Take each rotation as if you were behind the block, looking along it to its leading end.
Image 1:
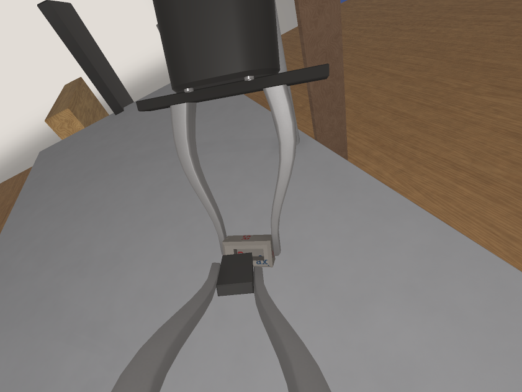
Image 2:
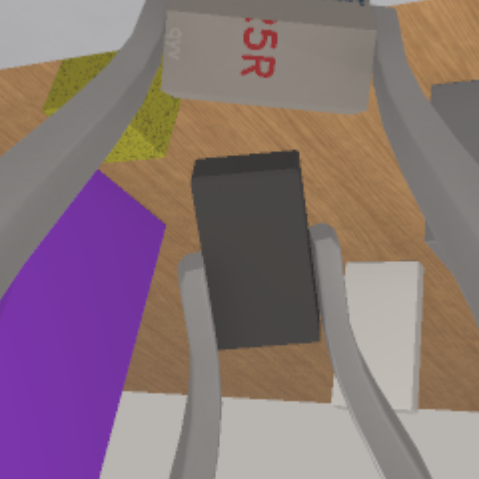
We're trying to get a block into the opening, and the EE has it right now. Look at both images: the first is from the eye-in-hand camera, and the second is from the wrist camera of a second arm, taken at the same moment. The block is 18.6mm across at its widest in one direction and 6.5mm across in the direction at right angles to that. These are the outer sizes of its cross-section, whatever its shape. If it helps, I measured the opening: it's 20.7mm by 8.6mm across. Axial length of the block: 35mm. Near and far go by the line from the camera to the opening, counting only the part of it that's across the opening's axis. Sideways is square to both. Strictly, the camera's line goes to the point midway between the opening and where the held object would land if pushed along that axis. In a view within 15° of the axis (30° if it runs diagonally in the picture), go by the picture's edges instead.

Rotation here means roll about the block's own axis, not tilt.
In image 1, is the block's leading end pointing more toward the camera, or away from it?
away
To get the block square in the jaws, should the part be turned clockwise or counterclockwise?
clockwise
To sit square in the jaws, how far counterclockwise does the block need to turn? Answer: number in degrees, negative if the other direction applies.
-12
